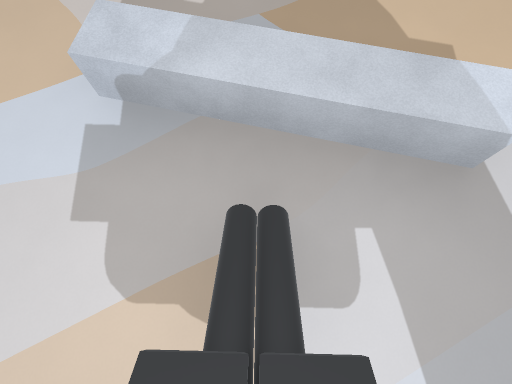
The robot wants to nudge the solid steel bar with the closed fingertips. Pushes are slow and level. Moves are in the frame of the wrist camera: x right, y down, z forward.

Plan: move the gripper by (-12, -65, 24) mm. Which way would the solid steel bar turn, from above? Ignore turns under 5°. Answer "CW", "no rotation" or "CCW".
CW

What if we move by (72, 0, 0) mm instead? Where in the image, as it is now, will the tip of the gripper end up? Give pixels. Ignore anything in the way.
(452, 222)

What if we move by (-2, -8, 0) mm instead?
(252, 201)

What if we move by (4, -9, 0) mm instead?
(268, 198)

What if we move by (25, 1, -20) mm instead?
(341, 233)

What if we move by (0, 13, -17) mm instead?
(257, 268)
